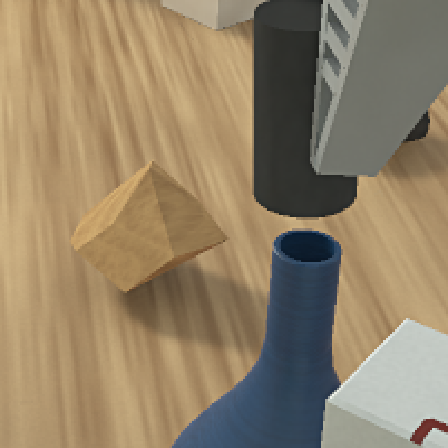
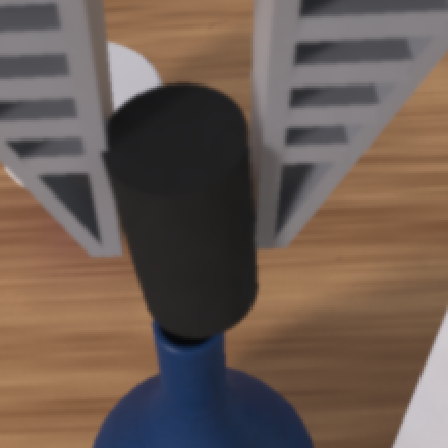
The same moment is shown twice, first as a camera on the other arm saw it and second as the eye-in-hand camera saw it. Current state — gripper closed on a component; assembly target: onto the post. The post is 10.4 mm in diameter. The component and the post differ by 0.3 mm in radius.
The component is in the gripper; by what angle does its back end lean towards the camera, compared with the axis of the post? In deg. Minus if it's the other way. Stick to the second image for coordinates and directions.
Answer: 3
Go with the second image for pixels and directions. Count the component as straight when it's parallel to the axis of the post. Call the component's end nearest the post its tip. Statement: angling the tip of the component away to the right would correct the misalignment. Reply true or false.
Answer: false
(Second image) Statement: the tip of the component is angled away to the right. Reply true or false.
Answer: true
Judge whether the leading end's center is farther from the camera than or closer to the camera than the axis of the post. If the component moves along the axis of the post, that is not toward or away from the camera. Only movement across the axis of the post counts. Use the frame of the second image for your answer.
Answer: Closer
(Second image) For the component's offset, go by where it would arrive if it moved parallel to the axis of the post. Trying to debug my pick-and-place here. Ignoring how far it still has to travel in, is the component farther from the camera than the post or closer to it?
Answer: Closer
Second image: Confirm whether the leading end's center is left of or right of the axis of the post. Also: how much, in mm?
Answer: Right, 2.0 mm
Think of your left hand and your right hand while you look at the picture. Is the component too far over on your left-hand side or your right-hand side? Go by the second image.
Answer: It's too far over on the right-hand side.
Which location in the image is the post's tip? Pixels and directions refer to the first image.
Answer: [307, 246]
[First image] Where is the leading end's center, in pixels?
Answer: [304, 194]
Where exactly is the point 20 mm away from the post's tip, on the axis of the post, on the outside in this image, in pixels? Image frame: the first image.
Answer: [318, 129]
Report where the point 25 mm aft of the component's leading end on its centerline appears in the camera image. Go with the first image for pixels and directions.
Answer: [308, 32]
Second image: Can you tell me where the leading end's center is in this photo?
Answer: [200, 288]
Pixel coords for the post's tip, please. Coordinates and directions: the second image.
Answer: [188, 322]
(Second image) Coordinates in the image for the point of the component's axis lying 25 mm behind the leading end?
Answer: [177, 156]
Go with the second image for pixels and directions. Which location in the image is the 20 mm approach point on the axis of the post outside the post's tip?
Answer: [179, 231]
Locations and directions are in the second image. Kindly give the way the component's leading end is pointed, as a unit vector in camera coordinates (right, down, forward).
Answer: [0.12, 0.47, 0.87]
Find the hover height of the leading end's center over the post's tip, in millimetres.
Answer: 10.5 mm
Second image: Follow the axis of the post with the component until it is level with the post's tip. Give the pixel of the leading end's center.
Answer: [203, 332]
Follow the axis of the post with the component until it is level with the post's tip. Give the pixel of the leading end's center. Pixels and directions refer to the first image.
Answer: [298, 255]
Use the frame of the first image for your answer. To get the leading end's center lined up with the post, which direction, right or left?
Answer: Right
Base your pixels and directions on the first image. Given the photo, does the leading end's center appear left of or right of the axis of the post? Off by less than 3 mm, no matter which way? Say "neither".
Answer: neither
